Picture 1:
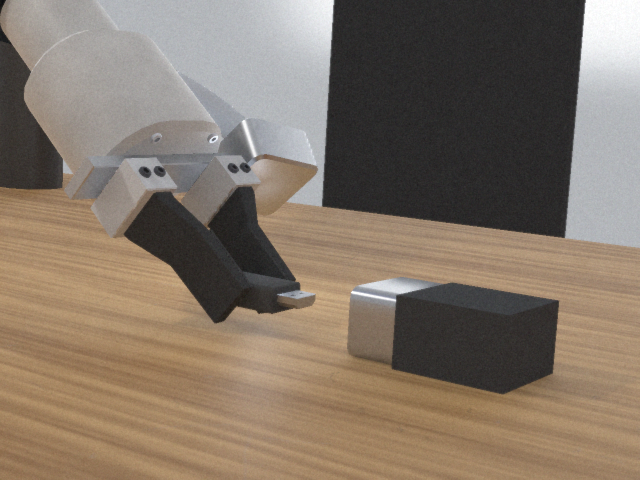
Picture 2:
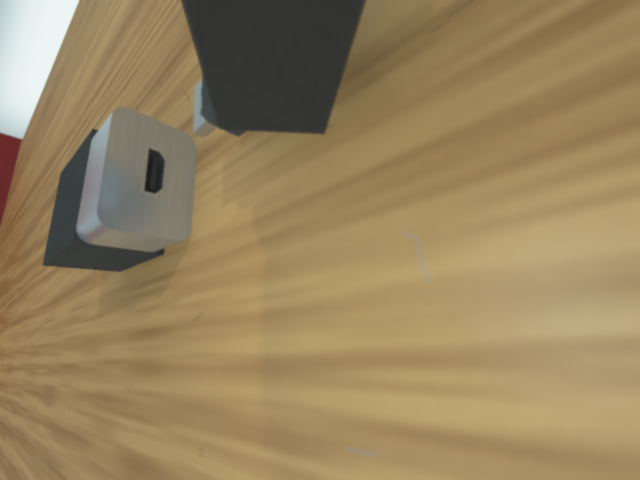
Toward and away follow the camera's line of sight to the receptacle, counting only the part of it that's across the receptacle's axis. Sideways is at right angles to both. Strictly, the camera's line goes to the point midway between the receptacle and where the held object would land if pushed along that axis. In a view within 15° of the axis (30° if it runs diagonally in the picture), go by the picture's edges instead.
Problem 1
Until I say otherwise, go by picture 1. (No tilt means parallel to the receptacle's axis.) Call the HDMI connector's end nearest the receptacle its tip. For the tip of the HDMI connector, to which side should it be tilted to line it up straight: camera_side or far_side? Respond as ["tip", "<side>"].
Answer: ["tip", "camera_side"]
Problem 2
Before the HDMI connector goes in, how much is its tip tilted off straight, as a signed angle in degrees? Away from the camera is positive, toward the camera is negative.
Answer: +4°
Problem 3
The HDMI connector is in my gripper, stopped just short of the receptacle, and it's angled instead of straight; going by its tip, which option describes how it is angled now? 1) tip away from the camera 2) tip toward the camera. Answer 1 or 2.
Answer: 1
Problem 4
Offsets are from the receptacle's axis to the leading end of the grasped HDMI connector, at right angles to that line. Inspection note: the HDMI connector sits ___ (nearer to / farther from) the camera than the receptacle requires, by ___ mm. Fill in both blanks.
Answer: Nearer to, 4.5 mm
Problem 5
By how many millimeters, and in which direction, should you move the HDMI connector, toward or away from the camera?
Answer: 4.5 mm away from the camera
